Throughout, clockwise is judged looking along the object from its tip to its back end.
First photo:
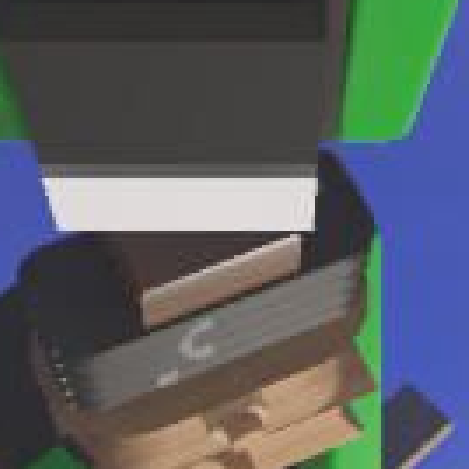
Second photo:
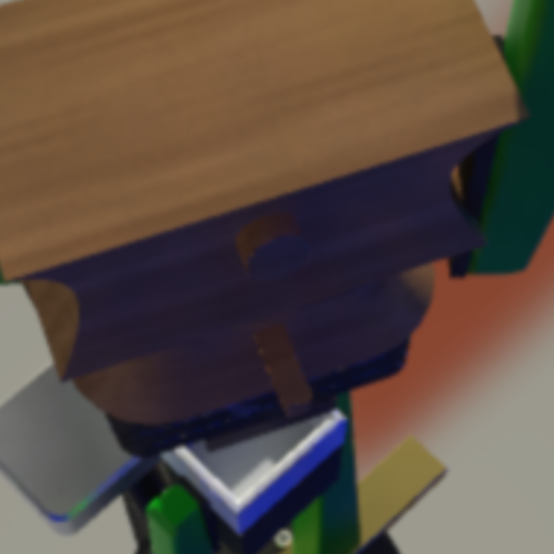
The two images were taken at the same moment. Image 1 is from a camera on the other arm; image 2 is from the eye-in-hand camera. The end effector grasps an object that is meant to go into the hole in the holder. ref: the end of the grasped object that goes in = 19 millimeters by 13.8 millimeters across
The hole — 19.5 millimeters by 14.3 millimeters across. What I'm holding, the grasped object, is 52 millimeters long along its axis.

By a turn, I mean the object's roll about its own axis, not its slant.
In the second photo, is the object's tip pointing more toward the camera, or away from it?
Away

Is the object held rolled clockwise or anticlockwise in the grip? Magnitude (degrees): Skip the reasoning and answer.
19° clockwise
